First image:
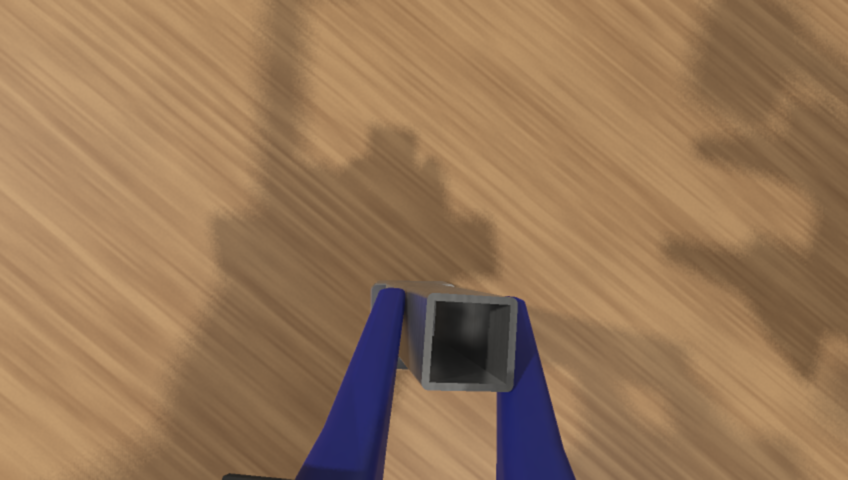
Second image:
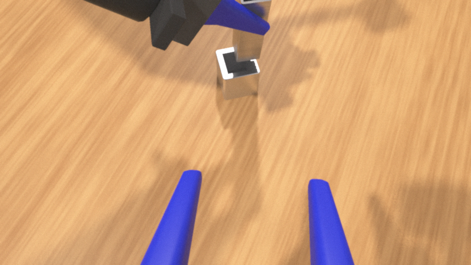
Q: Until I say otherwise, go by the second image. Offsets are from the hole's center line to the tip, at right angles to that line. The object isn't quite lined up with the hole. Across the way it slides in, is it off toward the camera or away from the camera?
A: away
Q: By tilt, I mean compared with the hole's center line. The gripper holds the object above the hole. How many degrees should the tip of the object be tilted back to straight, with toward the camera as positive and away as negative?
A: +8°
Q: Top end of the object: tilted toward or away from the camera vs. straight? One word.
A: toward
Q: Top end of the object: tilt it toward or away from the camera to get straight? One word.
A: away
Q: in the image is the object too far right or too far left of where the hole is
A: too far right
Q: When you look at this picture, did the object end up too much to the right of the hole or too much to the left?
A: right
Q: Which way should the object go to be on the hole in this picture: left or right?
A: left
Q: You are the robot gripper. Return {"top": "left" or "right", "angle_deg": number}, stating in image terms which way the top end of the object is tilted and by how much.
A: {"top": "right", "angle_deg": 3}
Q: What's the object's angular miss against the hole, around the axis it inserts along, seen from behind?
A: 3 degrees clockwise
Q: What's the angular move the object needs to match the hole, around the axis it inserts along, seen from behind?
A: 3 degrees counterclockwise
